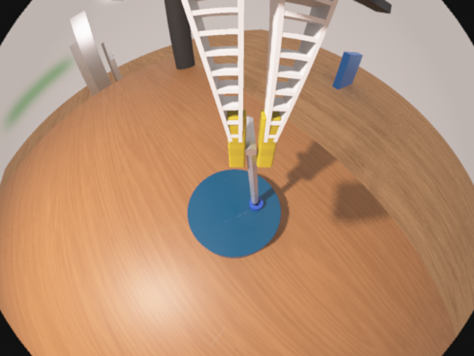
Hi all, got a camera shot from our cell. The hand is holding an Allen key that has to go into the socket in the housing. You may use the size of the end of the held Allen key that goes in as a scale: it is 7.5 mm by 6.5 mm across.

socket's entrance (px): [256, 202]
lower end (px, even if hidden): [254, 200]
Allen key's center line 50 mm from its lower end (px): [252, 172]
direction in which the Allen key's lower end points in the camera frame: [0.12, 0.53, 0.84]
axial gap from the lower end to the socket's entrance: 1.8 mm
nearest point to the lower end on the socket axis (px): [256, 201]
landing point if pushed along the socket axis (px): [254, 201]
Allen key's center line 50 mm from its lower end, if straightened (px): [260, 173]
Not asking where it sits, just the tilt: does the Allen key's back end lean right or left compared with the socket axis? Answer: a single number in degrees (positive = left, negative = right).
7
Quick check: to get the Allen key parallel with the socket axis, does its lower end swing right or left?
left
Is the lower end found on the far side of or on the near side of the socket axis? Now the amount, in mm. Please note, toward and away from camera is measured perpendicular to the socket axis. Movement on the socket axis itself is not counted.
far side, 0.4 mm
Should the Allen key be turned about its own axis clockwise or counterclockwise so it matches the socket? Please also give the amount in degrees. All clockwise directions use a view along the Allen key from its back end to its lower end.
Hard to tell from this view: somewhere between 4 degrees clockwise and 31 degrees counterclockwise. I'd look again from closer, or from another side.
